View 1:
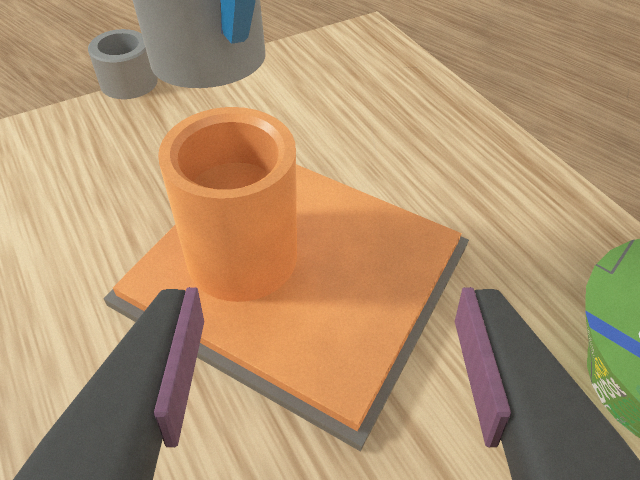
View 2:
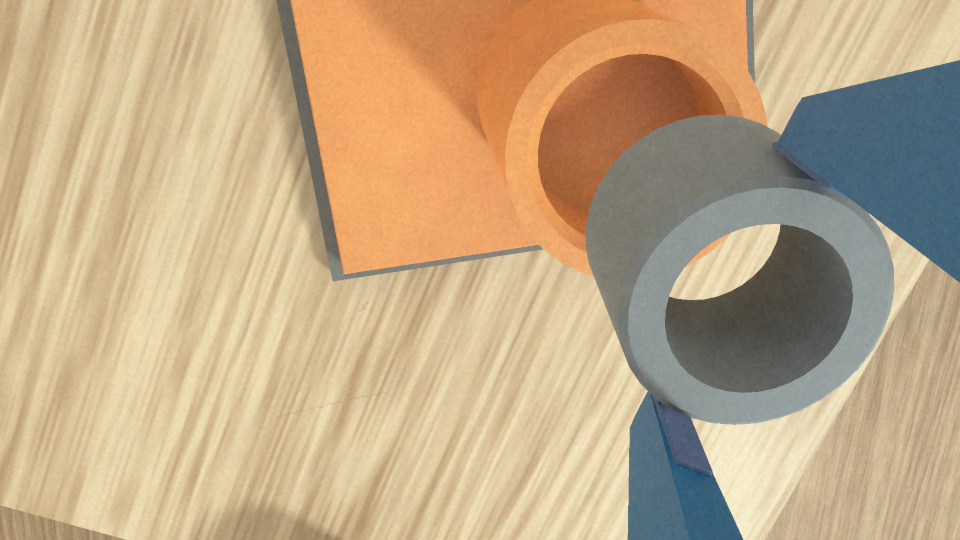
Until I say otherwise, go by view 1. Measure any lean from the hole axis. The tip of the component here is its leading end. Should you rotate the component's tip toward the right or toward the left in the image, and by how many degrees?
Toward the left, 2°

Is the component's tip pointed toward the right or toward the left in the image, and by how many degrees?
Toward the right, 2°

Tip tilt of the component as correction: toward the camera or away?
As correction, the tip should be tilted 4° away from the camera.

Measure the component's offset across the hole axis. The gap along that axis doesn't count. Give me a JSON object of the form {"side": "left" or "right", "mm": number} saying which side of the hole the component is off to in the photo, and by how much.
{"side": "left", "mm": 1.8}

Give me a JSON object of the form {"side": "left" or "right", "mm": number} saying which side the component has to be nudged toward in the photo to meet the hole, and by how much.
{"side": "right", "mm": 1.8}
